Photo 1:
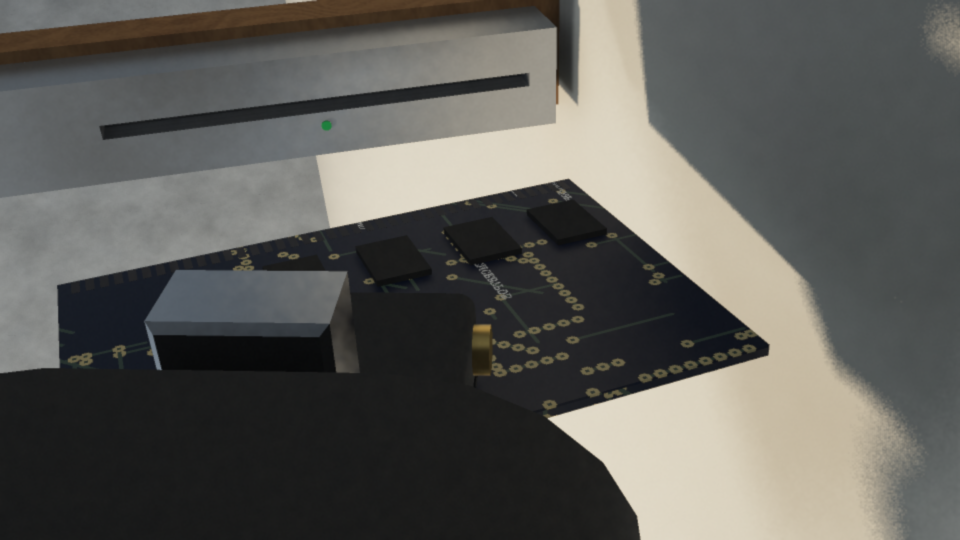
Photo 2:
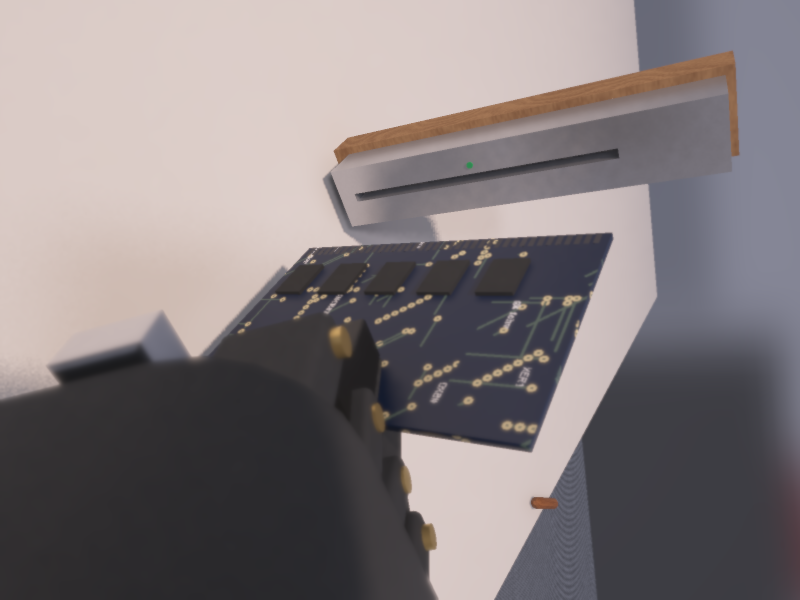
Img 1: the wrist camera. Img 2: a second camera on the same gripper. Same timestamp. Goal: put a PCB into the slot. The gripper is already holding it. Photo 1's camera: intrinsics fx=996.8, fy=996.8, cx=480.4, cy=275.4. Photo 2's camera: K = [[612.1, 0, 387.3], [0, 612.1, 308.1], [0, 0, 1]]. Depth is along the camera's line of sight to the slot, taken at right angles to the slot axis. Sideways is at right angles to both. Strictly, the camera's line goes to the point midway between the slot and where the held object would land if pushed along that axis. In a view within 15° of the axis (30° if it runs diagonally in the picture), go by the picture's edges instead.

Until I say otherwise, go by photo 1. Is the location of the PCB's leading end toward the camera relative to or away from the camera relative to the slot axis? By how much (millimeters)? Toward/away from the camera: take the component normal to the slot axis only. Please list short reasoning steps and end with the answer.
Photo 1: leading end at (332,231), slot at (323,105)
Photo 2: leading end at (438,243), slot at (473,177)
Let g be the gap along the axis, d the offset away from photo 1's camera, and s the offset to the right in photo 1
s ≈ -4.5 mm
In photo 1 it looks 19.3 mm out along the axis: 0.38 g + 0.93 d + 0.03 s = 19.3
In photo 2 it looks 17.6 mm out along the axis: 0.48 g - 0.55 d + 0.69 s = 17.6
Solving: g = 45.7 mm, d = 2.2 mm
=> Away, 2.2 mm

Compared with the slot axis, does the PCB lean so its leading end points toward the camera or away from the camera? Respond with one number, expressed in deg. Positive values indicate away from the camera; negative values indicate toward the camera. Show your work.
Leading end at (332,231)
10 mm back along its center line: (348,258)
If it were straight, that would be at (341,263)
The difference has a component of 2.1 px toward the camera
At about 5.71 px/mm, that's 2.1 / 5.71 = 0.4 mm
Its back end leans asin(0.4 / 10) = 2° that way, so its leading end points away from the camera
=> 2

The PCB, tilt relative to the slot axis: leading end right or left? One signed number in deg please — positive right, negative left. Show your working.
Leading end at (332,231)
10 mm back along its center line: (348,258)
If it were straight, that would be at (341,263)
The difference has a component of 8.8 px right
At about 6.7 px/mm, that's 8.8 / 6.7 = 1.3 mm
Its back end leans asin(1.3 / 10) = 7° that way, so its leading end points left
=> -7

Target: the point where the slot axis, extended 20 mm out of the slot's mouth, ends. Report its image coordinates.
(336,146)

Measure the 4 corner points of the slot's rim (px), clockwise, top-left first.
(103,125), (525,73), (526,86), (106,139)

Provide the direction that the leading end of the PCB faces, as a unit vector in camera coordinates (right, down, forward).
[-0.36, -0.44, 0.82]

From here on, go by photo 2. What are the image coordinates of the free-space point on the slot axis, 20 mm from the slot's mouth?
(455,208)

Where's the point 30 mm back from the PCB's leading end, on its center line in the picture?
(383,322)

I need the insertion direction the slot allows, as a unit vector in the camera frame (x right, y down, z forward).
[0.36, -0.58, 0.73]

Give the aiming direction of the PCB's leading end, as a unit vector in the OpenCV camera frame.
[0.45, -0.63, 0.64]

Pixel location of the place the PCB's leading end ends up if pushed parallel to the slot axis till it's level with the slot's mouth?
(484,166)

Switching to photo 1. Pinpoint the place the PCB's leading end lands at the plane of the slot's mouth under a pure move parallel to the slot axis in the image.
(304,121)

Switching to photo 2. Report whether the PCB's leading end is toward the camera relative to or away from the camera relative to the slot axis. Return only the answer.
Toward

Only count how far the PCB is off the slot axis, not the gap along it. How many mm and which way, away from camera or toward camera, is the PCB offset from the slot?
5.0 mm toward the camera.
